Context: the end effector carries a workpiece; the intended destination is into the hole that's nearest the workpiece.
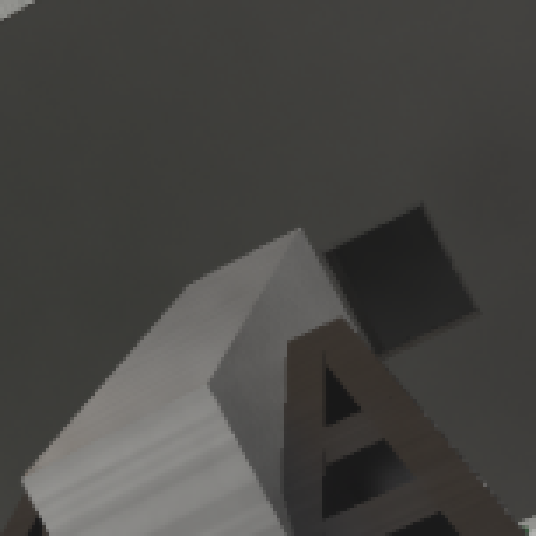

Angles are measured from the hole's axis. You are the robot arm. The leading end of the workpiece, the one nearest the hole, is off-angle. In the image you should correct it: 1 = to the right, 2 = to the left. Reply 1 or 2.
1
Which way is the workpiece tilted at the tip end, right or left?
Left
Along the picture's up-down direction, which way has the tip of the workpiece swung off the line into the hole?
Downward
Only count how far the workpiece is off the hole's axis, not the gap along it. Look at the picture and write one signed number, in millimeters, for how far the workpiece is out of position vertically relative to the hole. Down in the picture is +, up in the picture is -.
-6 mm
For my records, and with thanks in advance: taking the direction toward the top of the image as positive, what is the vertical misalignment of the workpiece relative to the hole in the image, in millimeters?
+6 mm
